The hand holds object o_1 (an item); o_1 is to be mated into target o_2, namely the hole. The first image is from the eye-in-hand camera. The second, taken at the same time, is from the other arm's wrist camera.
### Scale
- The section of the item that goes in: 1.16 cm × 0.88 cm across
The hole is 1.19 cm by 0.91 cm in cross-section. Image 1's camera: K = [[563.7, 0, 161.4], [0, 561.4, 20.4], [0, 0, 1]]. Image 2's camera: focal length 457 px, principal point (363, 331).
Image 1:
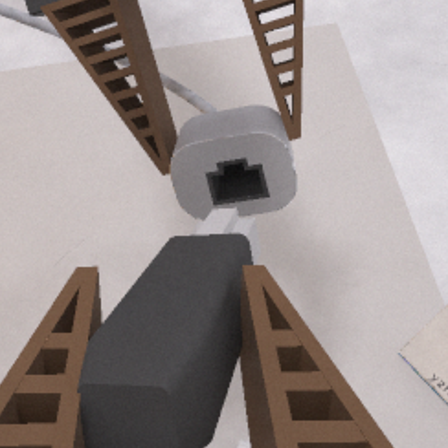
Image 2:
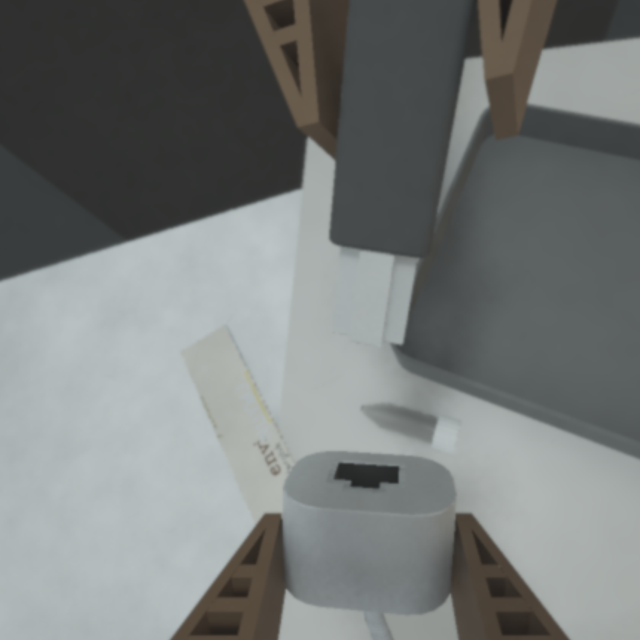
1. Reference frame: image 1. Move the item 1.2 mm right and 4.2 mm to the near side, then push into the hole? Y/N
No. That move goes the wrong way. Swing the item's tail end 10 degrees right and 12 degrees to the far side, pivoting on its tip. Twist it 2 degrees counterclockwise, as seen from its tail end. Move the item 1.2 mm right and 4.2 mm to the far side. Then push it straight in.
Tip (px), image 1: (229, 235)
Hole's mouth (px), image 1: (237, 184)
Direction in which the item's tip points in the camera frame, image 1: [0.31, -0.02, 0.95]
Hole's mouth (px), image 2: (367, 472)
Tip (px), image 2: (369, 331)
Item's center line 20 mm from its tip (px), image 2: (385, 210)
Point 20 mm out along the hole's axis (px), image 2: (370, 369)
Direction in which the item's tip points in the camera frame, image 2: [-0.12, 0.90, 0.41]
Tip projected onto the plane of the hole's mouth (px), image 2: (365, 484)
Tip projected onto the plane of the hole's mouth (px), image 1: (233, 169)
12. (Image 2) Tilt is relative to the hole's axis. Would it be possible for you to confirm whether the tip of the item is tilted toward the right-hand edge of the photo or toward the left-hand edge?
It is tilted toward the left-hand edge.
